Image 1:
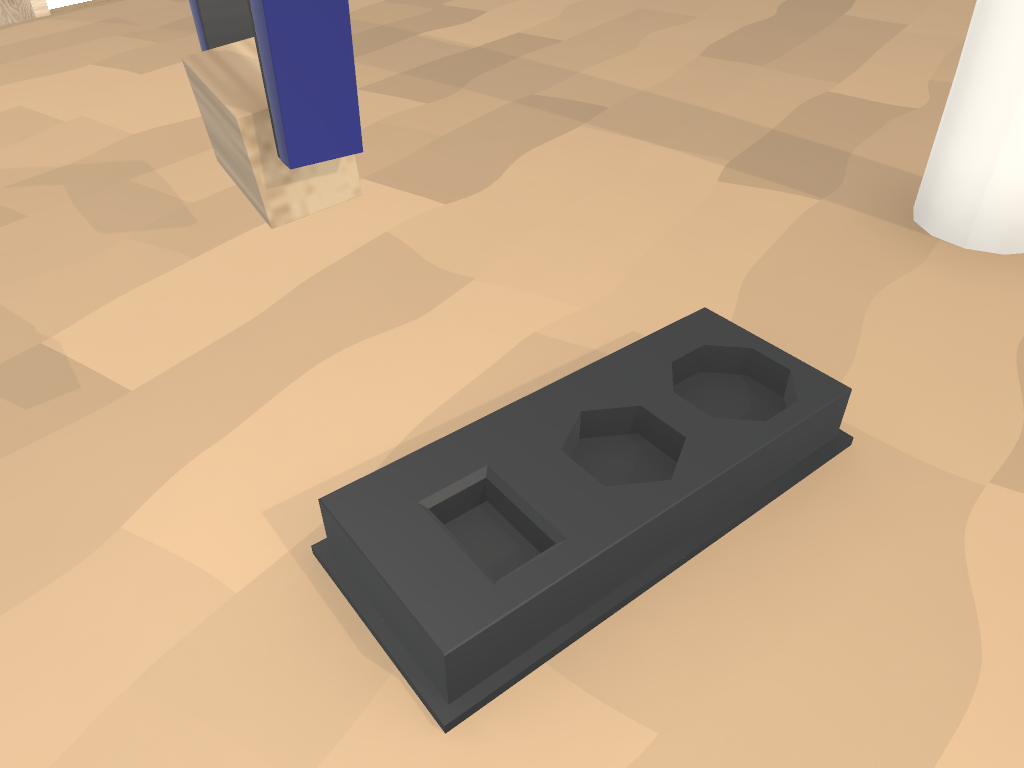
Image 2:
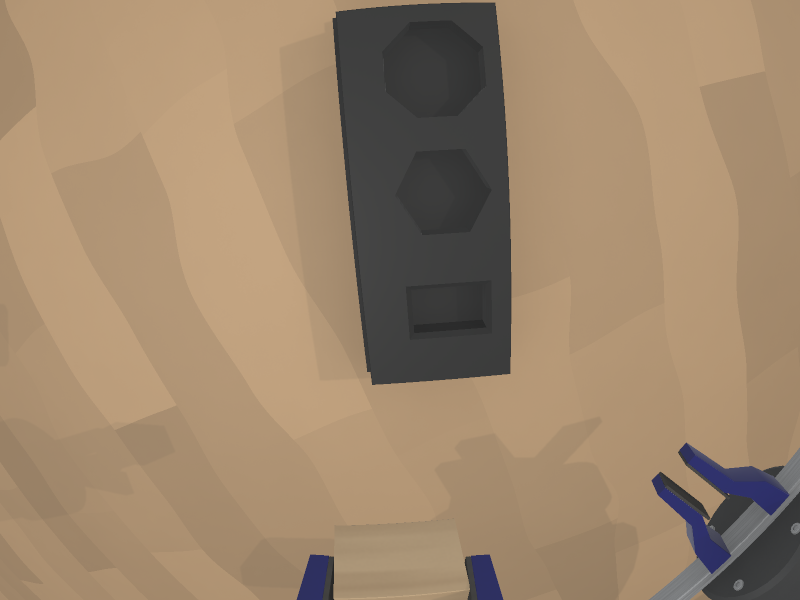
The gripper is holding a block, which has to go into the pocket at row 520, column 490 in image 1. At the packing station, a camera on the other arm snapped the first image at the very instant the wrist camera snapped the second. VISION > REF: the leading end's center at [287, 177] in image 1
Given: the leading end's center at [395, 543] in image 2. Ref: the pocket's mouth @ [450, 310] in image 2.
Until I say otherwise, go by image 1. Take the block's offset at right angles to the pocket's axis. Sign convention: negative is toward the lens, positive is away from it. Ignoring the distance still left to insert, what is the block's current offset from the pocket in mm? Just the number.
8.2
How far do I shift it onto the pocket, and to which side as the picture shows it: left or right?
34.6 mm to the right
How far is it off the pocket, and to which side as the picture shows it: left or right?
34.6 mm to the left
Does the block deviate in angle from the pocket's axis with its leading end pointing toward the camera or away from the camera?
Away
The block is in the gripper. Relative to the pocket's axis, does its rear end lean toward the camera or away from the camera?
Toward
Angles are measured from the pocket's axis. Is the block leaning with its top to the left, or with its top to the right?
Top to the left
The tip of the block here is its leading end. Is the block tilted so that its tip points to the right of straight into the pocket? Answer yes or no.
yes
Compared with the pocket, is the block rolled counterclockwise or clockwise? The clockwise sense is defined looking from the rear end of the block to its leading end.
Clockwise
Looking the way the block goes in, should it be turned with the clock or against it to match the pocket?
Against it
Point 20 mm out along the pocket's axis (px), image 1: [488, 463]
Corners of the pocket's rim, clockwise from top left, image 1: [428, 503], [485, 472], [556, 538], [496, 575]
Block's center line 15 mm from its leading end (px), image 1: [265, 101]
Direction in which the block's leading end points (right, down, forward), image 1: [0.05, 0.70, 0.71]
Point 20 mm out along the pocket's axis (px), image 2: [455, 329]
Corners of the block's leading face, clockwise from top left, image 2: [334, 525], [454, 518], [448, 556], [340, 563]
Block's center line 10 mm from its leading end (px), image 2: [398, 575]
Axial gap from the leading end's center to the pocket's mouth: 91.7 mm
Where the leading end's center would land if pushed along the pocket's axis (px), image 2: [397, 374]
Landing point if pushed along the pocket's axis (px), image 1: [352, 515]
